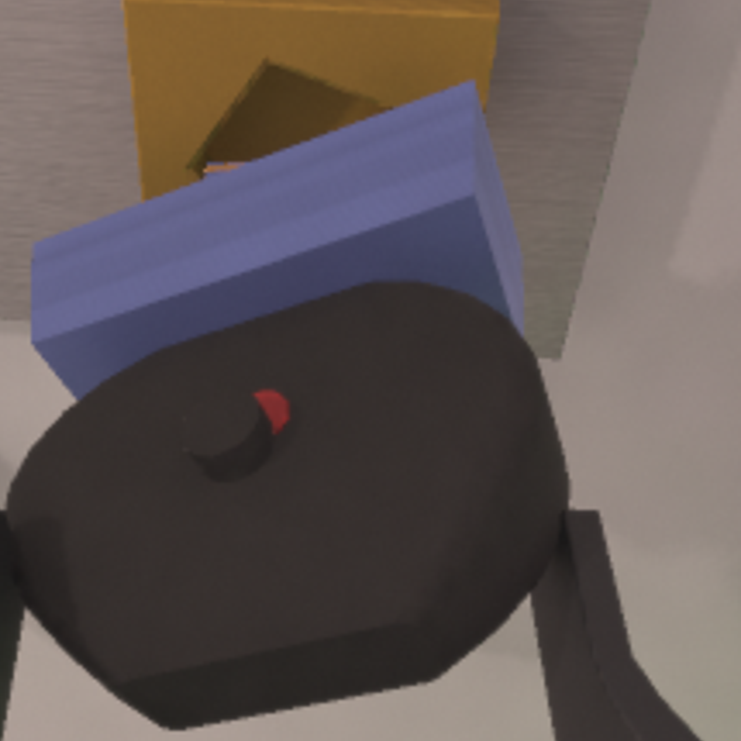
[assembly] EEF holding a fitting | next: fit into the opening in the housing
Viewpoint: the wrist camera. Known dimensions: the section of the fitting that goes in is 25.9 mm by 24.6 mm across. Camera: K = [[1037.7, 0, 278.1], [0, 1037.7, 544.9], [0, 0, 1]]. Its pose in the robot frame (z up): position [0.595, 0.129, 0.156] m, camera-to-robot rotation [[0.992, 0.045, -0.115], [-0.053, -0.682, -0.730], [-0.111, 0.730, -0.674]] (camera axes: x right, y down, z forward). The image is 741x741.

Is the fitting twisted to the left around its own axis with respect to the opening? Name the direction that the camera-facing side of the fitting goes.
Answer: yes
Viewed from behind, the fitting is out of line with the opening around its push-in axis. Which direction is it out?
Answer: Counterclockwise
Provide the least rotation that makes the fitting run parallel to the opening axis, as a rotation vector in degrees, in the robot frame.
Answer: [-6, -6, 0]
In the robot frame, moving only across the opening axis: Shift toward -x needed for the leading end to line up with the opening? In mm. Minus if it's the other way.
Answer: -2.6
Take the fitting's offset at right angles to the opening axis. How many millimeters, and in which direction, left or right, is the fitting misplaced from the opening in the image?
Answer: 2.4 mm, left
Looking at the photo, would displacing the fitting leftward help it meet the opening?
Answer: No
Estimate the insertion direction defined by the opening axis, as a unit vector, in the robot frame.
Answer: [0.00, 0.00, -1.00]
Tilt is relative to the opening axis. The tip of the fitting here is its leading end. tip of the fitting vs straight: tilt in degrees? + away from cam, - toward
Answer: -5°
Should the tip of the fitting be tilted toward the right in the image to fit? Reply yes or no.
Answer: yes
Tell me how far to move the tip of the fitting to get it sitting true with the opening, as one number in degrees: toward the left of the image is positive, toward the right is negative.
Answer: -7°
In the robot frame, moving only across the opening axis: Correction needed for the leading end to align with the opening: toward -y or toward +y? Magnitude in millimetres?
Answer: 0.4 mm +y
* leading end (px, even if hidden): (279, 211)
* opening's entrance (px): (303, 178)
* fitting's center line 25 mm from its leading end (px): (279, 340)
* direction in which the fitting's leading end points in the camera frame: [0.00, -0.80, 0.60]
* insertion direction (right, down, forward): [0.11, -0.73, 0.67]
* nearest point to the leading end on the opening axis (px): (297, 209)
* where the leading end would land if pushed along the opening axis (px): (285, 181)
